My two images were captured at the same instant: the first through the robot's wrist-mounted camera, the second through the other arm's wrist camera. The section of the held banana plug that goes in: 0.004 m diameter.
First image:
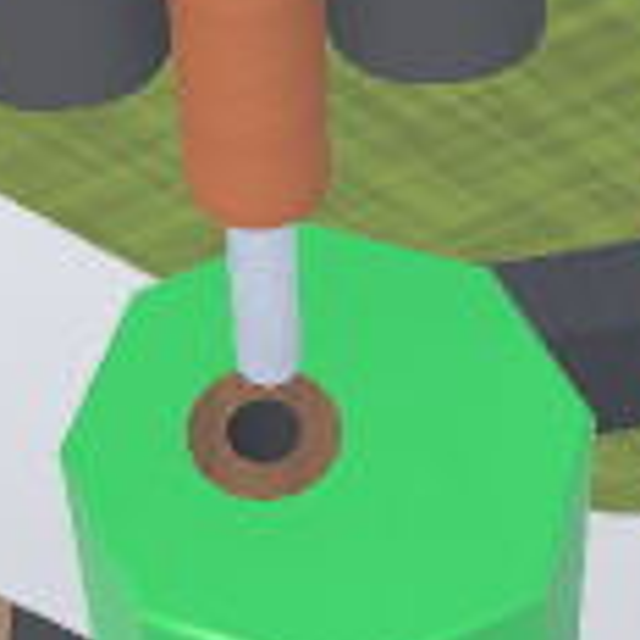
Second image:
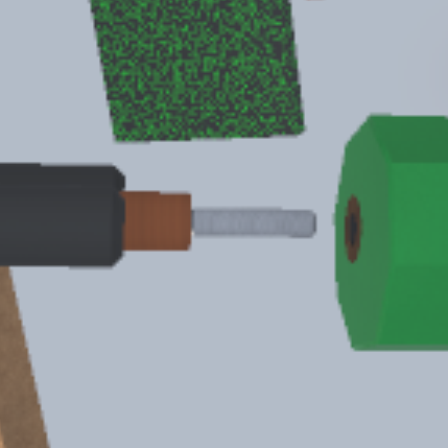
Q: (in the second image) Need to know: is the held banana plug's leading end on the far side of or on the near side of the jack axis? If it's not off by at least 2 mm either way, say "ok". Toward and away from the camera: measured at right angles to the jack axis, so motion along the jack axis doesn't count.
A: ok
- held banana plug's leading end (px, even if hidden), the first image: (269, 364)
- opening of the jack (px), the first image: (264, 431)
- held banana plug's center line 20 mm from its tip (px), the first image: (256, 149)
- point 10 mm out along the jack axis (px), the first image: (256, 334)
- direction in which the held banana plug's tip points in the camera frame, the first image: [0.08, 0.75, 0.66]
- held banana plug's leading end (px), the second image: (314, 223)
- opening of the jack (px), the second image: (352, 229)
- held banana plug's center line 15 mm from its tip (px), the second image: (210, 222)
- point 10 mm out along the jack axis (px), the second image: (284, 228)
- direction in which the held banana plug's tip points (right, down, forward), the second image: [0.99, 0.01, 0.13]
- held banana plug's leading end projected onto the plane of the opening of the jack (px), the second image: (354, 224)
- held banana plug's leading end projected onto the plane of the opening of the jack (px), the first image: (273, 418)
